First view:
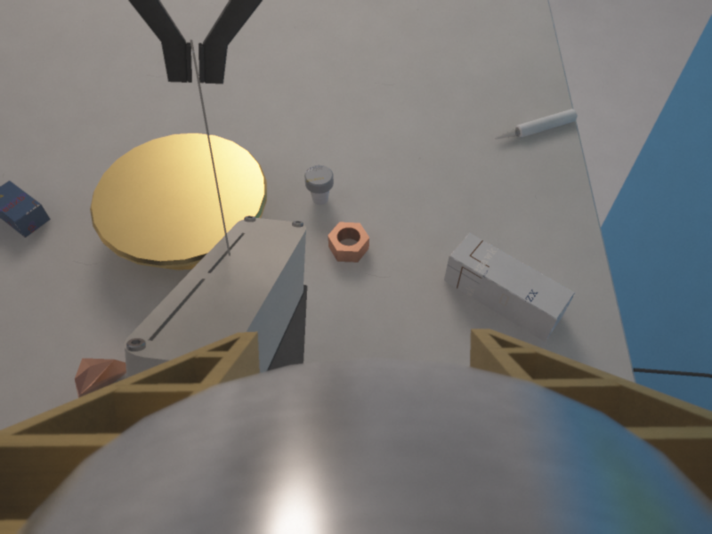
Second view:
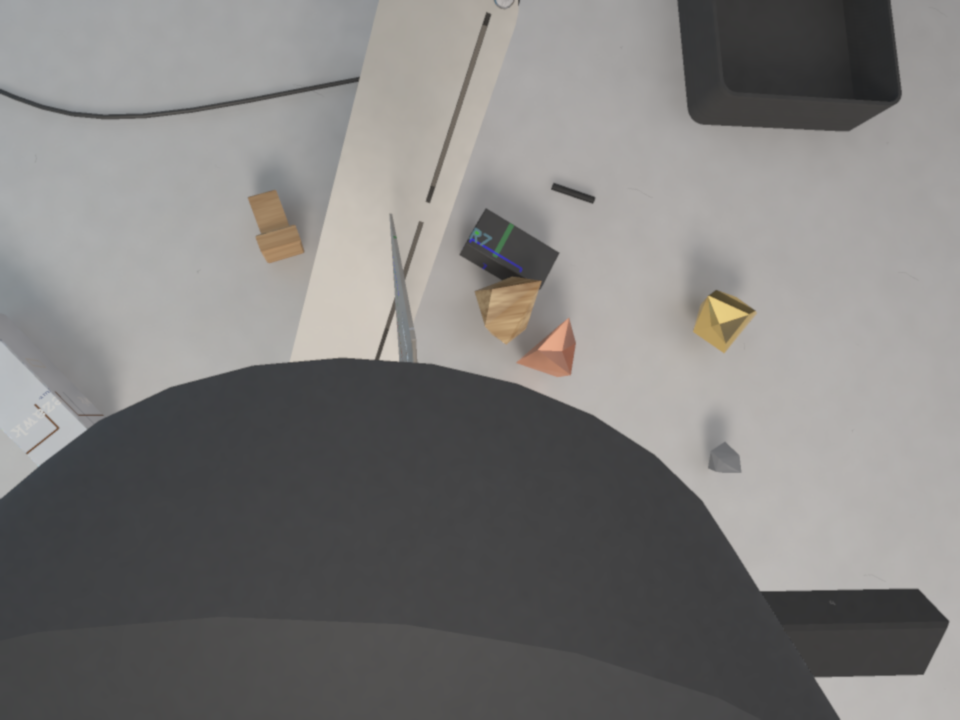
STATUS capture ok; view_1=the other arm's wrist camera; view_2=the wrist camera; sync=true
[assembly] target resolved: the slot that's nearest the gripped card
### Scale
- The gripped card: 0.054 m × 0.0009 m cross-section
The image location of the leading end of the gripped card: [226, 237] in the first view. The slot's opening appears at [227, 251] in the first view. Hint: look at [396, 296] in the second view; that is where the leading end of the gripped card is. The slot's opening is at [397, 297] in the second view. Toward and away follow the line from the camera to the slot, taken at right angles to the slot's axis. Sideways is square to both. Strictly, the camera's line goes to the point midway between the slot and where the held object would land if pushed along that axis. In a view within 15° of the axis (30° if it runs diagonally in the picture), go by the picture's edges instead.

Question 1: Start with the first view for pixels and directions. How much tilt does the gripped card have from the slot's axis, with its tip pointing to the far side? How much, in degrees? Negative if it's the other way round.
-3
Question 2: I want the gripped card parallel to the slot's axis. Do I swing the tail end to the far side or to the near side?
near side
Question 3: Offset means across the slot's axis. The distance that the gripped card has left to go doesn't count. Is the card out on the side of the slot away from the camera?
No
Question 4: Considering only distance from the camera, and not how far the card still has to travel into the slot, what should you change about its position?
Move it farther from the camera
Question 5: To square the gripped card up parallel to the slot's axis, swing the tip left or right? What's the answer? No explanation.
left
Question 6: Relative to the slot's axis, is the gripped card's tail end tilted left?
yes
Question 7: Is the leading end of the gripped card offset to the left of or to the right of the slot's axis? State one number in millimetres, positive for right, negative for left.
-0.6
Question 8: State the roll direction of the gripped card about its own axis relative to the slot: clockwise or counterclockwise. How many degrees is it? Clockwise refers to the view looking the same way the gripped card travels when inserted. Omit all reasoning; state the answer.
counterclockwise, 20°
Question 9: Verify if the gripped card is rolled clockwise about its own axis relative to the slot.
no
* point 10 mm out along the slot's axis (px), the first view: [227, 231]
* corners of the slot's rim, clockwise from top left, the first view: [241, 233], [245, 233], [211, 272], [207, 272]
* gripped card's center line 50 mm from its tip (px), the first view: [207, 128]
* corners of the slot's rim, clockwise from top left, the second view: [418, 222], [423, 224], [378, 363], [373, 362]
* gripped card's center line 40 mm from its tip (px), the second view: [404, 352]
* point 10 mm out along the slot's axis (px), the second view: [393, 307]
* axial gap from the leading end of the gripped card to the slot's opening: 8.0 mm
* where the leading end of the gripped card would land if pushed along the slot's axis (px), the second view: [398, 288]
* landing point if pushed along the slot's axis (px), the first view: [226, 253]
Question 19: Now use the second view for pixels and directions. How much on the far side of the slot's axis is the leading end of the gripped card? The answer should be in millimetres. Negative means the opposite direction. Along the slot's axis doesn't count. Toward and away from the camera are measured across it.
-3.3
